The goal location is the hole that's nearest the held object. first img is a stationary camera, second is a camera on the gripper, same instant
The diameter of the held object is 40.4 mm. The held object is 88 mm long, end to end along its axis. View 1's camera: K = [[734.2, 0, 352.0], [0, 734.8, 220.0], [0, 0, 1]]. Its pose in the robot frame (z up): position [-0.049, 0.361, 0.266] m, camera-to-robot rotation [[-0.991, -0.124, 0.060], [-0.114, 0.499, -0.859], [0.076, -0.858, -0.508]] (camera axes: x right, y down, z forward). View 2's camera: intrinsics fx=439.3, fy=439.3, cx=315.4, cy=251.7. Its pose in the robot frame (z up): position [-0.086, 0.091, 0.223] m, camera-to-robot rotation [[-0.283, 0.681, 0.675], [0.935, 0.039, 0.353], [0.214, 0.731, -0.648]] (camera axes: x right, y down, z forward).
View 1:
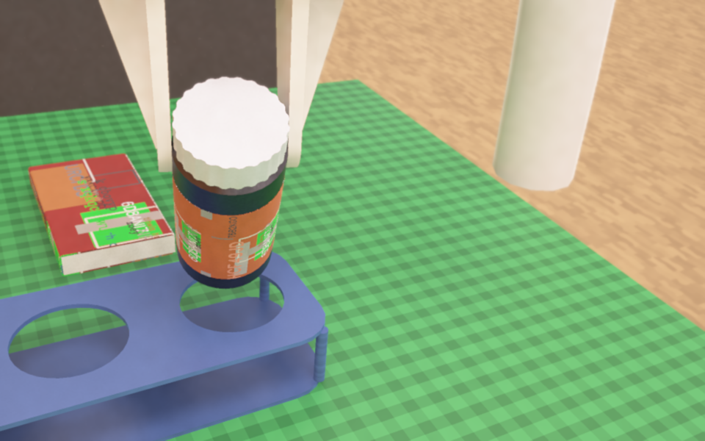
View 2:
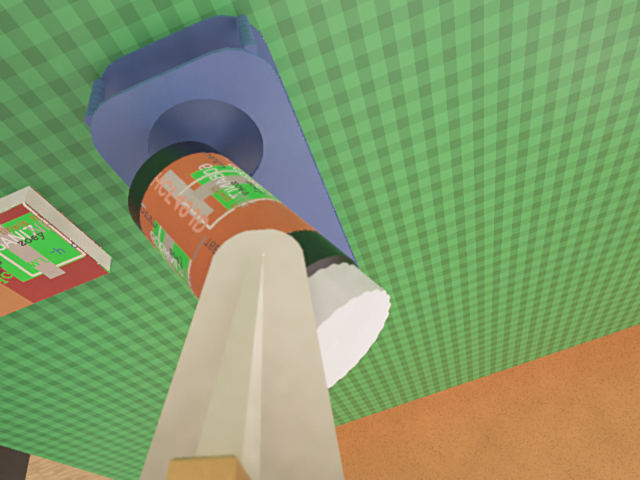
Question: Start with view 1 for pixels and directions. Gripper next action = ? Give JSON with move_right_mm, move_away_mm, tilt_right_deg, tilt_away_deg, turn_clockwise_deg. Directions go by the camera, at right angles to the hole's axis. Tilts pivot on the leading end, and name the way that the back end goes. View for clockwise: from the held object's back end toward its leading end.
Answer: {"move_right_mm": 3.0, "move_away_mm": -11.7, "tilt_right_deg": -2, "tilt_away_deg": 28, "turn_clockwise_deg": 0}

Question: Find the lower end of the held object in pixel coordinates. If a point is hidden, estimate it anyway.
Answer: (224, 248)

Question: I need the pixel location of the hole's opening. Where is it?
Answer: (232, 299)

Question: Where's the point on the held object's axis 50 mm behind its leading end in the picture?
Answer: (228, 184)

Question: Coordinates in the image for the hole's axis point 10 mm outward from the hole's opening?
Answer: (232, 280)

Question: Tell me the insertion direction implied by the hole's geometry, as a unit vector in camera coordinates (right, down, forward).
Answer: [-0.08, 0.86, 0.51]

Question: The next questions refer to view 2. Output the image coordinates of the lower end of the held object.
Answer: (179, 189)

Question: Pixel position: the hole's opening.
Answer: (207, 150)

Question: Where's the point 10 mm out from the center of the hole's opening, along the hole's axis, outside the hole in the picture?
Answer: (209, 166)

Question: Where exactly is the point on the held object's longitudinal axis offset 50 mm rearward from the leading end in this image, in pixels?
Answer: (258, 266)

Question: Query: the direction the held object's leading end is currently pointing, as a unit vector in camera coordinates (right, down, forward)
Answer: [-0.65, -0.55, 0.52]

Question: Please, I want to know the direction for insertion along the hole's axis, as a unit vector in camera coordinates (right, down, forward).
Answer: [-0.21, -0.73, 0.65]

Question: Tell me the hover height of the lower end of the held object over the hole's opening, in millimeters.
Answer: 18 mm

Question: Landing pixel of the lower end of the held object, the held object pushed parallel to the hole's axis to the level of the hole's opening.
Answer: (179, 160)

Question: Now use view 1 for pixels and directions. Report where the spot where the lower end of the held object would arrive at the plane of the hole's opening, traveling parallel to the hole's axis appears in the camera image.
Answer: (225, 283)
